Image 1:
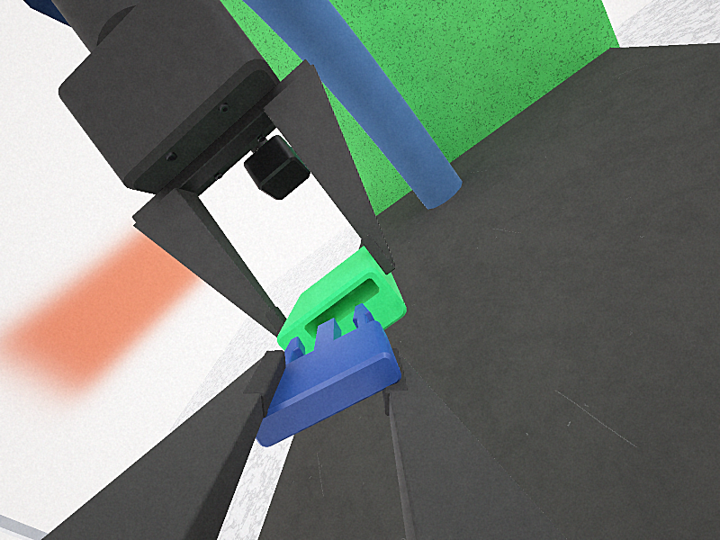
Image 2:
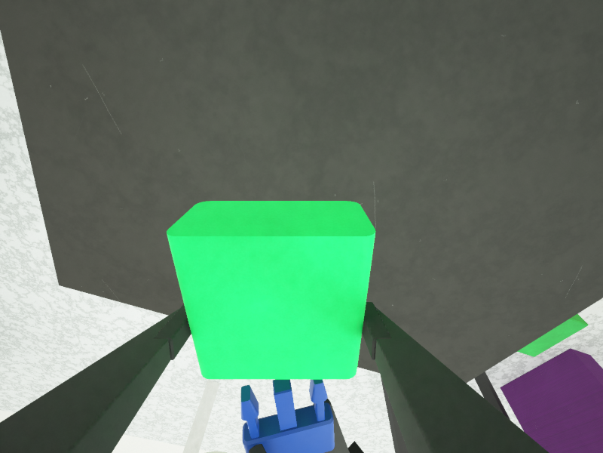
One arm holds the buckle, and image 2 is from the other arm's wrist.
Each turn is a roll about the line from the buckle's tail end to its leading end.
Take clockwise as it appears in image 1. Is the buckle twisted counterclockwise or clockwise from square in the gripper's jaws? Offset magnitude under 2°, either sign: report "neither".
Counterclockwise

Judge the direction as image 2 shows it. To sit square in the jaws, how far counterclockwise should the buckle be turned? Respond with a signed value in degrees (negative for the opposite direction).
26

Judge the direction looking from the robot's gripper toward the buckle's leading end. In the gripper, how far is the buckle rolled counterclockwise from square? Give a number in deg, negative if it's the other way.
26
